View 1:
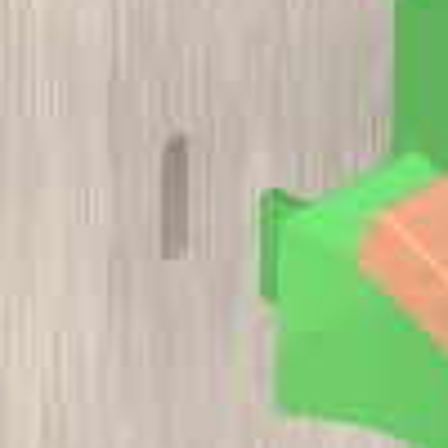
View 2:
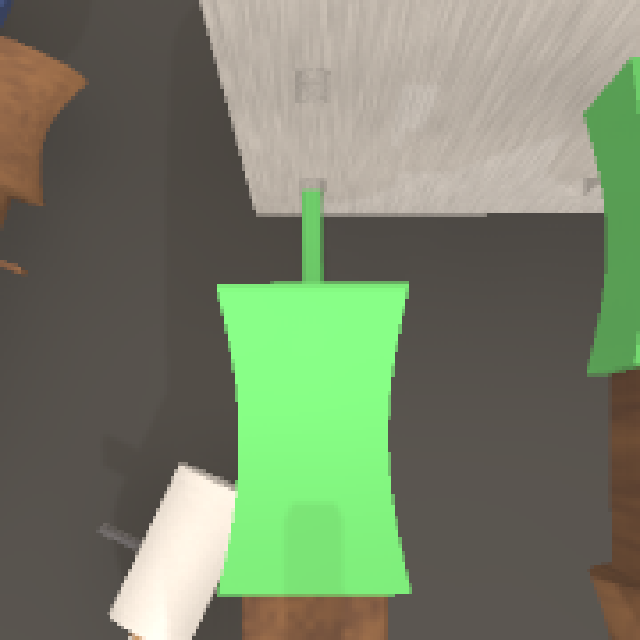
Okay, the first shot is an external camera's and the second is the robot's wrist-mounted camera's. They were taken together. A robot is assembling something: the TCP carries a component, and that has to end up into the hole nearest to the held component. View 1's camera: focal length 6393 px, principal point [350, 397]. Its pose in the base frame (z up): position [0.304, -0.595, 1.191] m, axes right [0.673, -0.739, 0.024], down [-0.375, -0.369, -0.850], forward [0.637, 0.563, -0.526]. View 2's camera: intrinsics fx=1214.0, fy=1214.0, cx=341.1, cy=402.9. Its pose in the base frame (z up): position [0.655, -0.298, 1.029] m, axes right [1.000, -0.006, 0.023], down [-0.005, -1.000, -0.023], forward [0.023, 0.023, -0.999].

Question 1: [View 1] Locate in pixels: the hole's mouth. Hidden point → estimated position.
[174, 197]

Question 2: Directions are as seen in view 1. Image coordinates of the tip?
[266, 242]

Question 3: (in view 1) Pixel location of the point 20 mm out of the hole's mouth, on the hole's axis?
[344, 280]

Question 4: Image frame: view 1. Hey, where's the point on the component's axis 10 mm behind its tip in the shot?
[352, 284]

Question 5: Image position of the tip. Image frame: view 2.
[312, 200]

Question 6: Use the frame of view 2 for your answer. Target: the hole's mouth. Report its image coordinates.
[311, 87]

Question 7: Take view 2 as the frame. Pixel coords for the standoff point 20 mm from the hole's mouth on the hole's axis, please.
[313, 295]

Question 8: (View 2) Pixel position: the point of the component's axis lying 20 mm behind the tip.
[313, 409]

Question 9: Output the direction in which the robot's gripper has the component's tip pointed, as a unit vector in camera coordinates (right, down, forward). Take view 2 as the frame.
[-0.01, -1.00, 0.02]

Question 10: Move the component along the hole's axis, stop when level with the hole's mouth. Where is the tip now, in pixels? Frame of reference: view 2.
[311, 87]

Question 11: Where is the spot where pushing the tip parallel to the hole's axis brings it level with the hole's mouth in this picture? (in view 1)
[174, 197]
